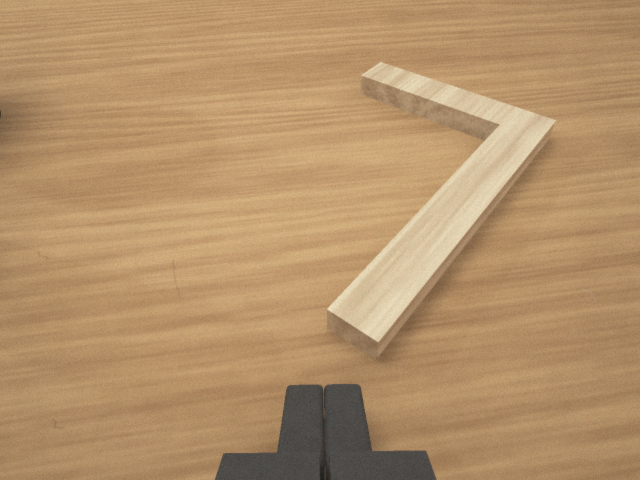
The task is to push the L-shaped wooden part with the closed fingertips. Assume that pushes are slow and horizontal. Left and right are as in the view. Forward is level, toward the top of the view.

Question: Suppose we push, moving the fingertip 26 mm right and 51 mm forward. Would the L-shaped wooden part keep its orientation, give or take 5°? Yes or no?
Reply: Yes

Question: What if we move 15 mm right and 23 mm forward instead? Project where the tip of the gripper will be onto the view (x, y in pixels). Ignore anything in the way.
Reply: (366, 335)

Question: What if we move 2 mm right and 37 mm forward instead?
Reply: (327, 301)
